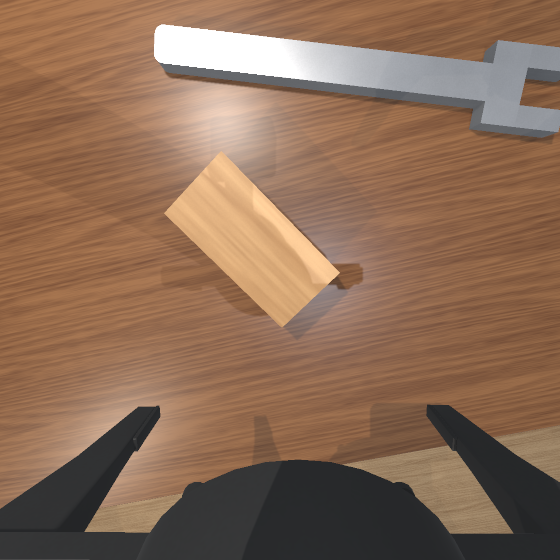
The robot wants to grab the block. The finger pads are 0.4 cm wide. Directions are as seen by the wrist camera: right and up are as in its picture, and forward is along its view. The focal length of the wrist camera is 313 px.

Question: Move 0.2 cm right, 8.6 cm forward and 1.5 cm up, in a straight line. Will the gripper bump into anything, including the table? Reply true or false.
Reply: false

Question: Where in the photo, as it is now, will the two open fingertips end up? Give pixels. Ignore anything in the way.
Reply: (215, 330) and (364, 328)

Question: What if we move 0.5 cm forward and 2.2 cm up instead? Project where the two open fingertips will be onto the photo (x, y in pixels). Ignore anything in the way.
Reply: (165, 347) and (420, 345)

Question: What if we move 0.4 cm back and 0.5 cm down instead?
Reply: (156, 429) and (431, 428)
